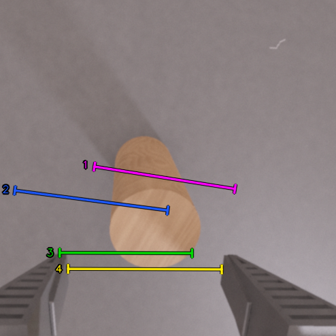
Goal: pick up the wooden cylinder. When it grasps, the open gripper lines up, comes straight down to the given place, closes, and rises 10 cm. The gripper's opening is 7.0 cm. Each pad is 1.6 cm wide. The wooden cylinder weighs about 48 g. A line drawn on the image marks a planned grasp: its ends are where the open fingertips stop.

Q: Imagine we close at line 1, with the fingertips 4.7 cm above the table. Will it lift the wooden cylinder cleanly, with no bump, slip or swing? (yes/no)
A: yes
